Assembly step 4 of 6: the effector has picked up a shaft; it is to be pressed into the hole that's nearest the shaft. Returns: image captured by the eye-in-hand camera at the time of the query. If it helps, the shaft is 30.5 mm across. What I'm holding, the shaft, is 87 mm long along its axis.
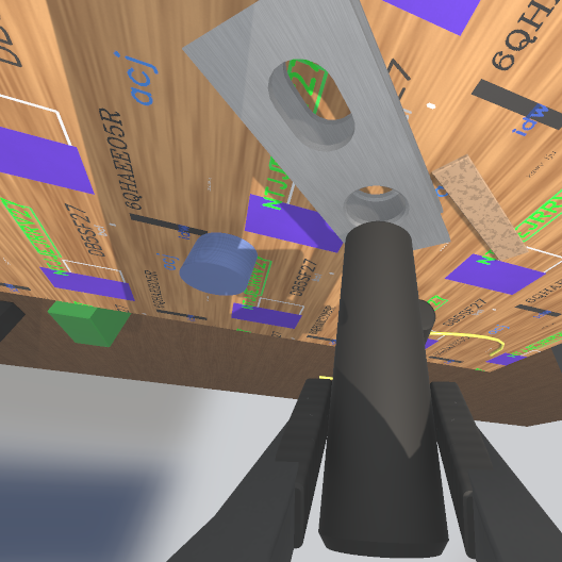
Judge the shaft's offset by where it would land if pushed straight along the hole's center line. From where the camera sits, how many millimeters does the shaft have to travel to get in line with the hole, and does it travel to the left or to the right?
1 mm, to the left
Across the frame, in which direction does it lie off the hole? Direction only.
right
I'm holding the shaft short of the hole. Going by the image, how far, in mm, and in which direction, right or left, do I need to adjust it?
1 mm, left
